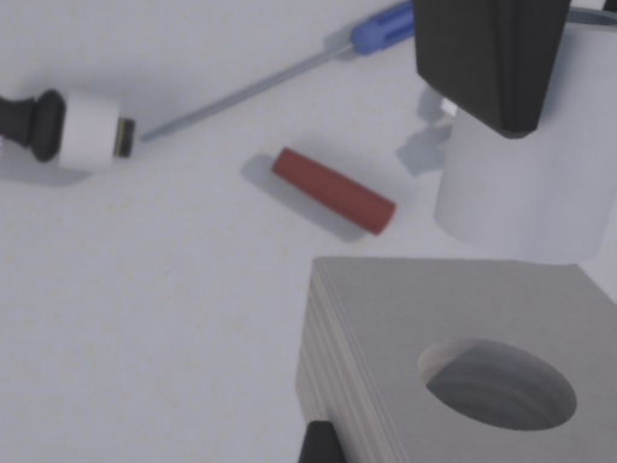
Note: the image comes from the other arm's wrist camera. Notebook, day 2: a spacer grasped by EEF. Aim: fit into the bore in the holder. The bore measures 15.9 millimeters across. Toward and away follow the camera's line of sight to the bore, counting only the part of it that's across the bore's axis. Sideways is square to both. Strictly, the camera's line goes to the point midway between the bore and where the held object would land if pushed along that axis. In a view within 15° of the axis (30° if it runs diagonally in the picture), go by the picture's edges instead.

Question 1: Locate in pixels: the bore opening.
(495, 380)

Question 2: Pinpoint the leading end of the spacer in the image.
(514, 229)

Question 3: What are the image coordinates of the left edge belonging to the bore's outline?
(419, 358)

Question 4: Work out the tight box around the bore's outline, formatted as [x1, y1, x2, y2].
[418, 338, 576, 430]

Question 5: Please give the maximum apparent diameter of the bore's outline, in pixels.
165

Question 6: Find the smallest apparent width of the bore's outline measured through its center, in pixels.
82

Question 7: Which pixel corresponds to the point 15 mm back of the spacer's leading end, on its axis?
(554, 76)

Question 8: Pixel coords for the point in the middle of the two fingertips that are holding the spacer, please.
(557, 106)

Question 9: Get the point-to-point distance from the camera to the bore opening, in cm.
9.9 cm

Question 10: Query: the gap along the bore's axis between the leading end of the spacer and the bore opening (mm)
18

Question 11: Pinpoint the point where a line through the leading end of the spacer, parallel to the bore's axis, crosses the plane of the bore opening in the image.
(474, 383)

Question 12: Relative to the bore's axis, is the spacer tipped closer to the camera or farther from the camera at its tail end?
farther

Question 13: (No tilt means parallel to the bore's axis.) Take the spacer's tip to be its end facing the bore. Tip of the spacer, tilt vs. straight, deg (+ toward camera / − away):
3°

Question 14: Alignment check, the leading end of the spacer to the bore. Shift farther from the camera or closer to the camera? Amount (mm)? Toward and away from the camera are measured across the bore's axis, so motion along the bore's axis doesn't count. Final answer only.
2 mm farther

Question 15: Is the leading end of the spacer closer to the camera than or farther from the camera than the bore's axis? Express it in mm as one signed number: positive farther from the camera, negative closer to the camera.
-2
